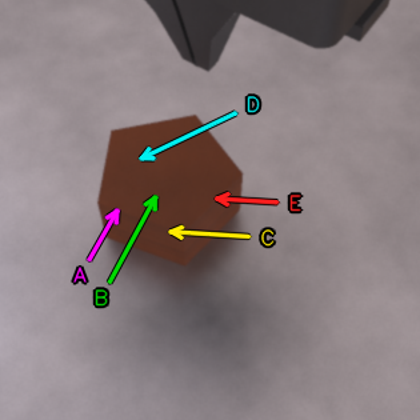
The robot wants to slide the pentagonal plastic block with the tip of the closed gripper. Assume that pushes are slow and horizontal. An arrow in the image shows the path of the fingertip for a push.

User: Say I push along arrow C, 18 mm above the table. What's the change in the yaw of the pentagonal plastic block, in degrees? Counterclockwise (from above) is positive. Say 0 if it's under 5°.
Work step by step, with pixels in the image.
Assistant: The push goes from (248, 236) to (171, 231).
In the image, it goes mostly left.
The center of mass is at (167, 187).
The push's line passes below the center of mass.
Pushing left, below the center of mass, turns it clockwise.
Answer: -25
